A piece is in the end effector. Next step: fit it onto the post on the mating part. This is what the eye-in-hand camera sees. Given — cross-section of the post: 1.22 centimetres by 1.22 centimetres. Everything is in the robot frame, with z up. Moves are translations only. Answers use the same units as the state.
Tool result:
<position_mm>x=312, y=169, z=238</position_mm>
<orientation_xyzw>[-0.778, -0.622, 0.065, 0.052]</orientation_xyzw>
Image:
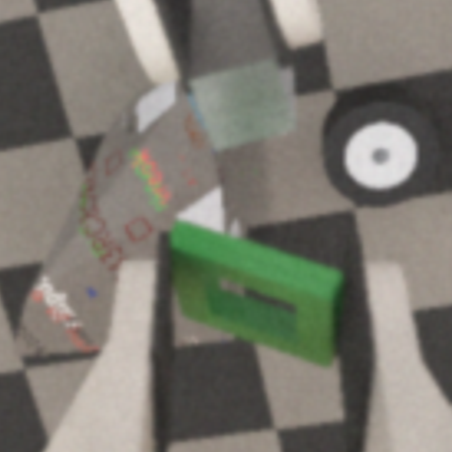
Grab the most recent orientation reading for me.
[-0.778, -0.622, 0.065, 0.052]
